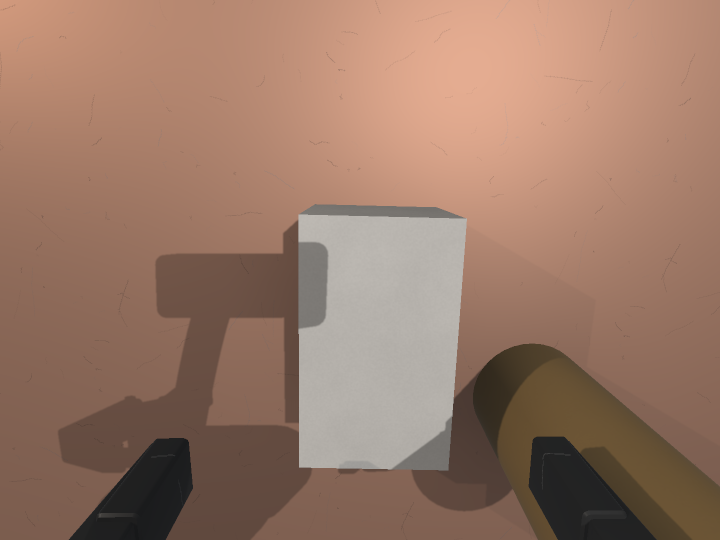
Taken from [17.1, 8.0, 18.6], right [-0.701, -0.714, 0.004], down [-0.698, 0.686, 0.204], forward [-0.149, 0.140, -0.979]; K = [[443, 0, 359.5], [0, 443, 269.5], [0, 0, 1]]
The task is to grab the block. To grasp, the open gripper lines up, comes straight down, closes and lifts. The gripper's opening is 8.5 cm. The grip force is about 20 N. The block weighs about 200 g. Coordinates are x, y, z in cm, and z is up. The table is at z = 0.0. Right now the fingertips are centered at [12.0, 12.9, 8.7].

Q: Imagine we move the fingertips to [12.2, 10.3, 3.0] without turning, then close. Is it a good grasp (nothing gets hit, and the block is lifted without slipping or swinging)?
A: Yes.

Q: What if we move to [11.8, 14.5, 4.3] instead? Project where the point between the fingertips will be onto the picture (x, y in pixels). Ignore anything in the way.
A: [332, 418]

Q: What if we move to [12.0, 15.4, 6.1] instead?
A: [303, 461]
